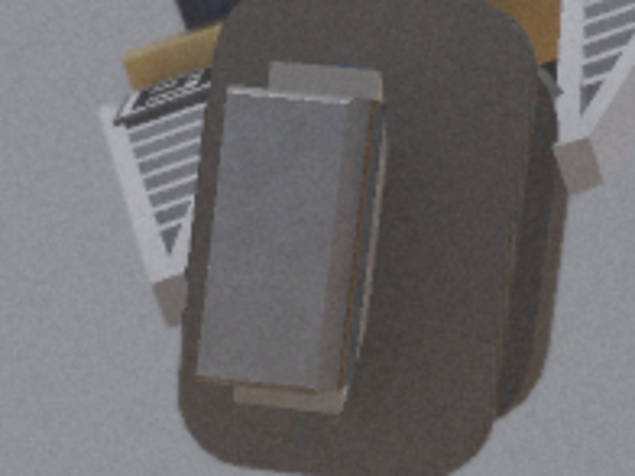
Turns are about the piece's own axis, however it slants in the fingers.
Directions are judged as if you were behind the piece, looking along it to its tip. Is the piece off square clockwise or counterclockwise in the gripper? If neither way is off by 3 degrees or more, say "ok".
Counterclockwise

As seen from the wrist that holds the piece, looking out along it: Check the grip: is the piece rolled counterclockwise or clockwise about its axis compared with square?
Counterclockwise

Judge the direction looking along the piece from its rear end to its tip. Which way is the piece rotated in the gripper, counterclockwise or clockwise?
Counterclockwise

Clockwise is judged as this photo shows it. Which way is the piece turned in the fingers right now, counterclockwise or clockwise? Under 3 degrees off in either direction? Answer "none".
Clockwise
